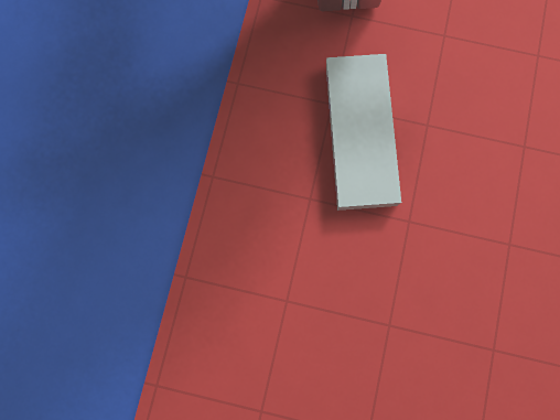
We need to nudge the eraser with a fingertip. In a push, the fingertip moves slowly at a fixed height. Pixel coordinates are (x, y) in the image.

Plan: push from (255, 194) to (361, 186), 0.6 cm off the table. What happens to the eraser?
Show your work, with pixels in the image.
In the image, it goes mostly right.
The center of mass is at (361, 131).
The push's line passes below the center of mass.
Pushing right, below the center of mass, turns it counterclockwise.
Answer: It slides, and turns counterclockwise by about 35° (seen from above).
